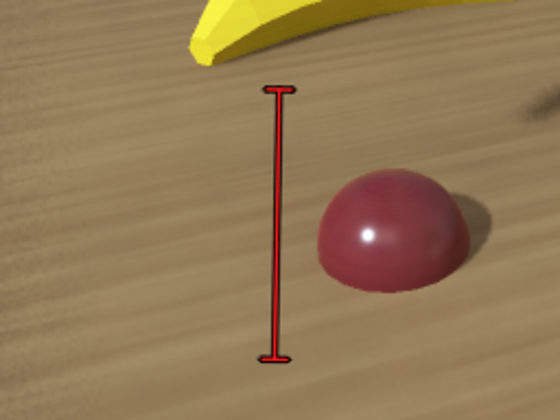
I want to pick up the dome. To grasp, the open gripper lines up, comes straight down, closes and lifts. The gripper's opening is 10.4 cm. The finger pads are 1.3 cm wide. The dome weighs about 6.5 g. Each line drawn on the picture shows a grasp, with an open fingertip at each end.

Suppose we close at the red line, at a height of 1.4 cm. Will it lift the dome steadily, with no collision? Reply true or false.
false
